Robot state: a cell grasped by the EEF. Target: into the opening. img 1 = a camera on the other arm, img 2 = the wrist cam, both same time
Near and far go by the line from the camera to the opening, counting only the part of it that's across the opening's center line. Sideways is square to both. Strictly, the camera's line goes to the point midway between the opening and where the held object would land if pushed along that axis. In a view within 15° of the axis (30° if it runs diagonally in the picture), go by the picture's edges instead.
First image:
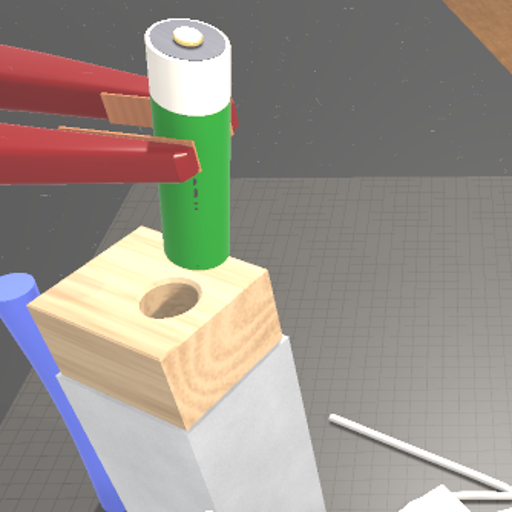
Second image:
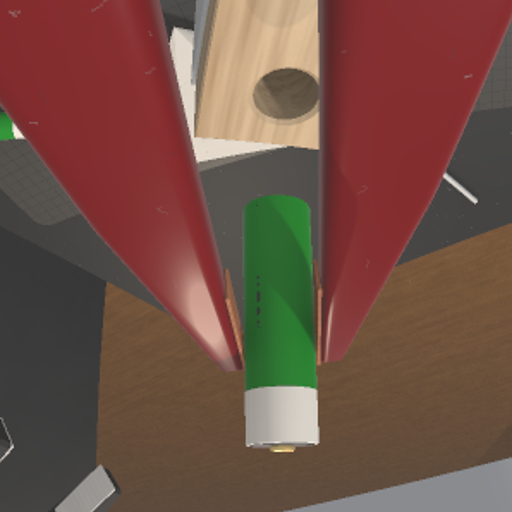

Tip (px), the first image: (197, 249)
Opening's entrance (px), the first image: (168, 297)
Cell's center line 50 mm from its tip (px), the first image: (190, 97)
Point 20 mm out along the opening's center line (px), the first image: (150, 246)
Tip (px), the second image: (276, 209)
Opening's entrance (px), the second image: (286, 97)
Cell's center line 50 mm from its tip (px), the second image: (280, 386)
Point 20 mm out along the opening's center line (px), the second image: (293, 140)
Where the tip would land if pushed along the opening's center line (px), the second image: (270, 149)
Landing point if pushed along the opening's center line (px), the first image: (217, 317)
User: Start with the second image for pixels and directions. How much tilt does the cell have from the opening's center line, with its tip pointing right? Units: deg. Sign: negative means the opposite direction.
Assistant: 5
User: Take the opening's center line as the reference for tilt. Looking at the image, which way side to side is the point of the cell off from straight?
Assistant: Right
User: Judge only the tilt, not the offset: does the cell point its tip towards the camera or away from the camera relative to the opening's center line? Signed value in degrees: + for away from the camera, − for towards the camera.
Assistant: -14
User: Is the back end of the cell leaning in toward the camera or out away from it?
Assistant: away
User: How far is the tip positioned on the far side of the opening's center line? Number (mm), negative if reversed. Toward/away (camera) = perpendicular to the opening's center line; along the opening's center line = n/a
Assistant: 19.6
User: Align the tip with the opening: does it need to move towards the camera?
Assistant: Yes
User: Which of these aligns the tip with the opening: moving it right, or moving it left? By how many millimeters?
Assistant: Right, 6.8 mm
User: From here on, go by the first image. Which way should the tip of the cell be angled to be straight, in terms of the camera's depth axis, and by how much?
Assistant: Toward the camera, 12°
